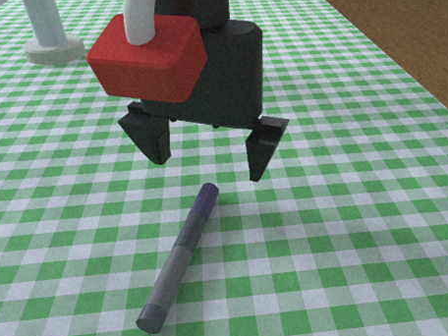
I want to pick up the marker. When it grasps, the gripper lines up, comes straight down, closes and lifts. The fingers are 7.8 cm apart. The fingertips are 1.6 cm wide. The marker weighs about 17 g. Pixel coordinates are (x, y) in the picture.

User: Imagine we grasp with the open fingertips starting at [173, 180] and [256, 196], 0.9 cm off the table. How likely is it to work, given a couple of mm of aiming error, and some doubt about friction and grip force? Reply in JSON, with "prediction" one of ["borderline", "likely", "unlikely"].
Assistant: {"prediction": "borderline"}
